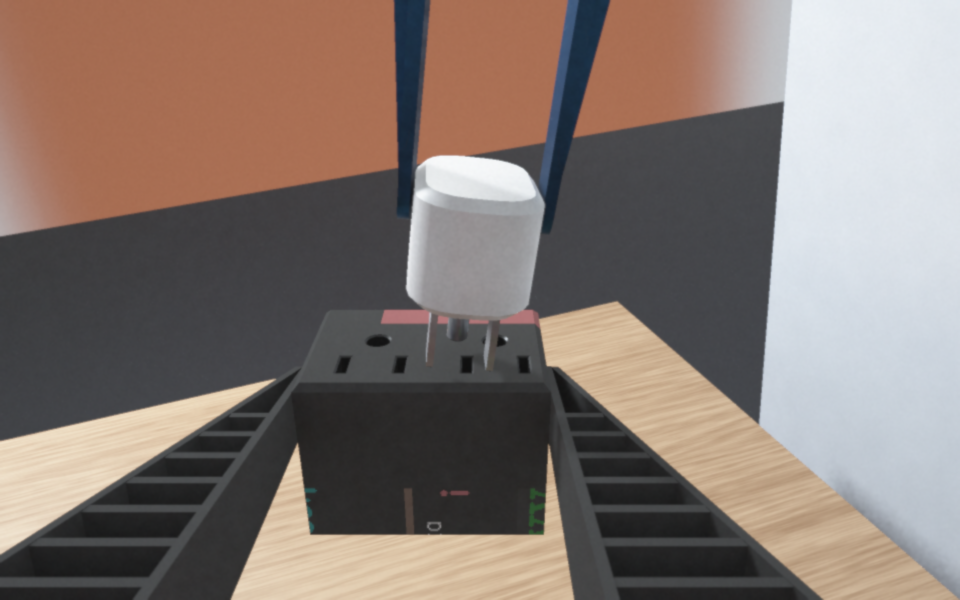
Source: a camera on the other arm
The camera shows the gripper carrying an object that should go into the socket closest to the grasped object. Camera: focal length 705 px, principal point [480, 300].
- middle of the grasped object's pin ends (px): [457, 350]
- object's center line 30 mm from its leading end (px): [473, 222]
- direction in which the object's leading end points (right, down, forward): [-0.12, 0.90, 0.43]
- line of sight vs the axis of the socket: 60°
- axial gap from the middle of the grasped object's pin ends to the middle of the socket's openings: 3.0 mm
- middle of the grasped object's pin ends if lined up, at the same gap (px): [495, 341]
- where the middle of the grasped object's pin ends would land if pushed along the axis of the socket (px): [457, 362]
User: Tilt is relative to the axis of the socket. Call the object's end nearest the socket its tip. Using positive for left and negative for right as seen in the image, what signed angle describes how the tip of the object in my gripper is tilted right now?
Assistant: 7°
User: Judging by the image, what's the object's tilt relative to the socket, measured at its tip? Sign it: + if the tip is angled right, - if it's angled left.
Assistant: -7°
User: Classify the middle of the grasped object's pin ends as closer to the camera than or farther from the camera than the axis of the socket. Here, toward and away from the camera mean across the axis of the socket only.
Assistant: closer
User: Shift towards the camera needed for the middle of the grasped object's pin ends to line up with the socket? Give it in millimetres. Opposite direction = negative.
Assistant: -4.2
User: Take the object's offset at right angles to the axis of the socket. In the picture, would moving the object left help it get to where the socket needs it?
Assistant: No
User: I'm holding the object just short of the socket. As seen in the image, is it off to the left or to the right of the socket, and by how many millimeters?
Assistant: To the left, 8.4 mm
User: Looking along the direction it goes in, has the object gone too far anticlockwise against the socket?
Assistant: Yes
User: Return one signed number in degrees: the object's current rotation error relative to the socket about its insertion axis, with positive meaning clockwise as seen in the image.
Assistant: -4
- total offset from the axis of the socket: 9.4 mm
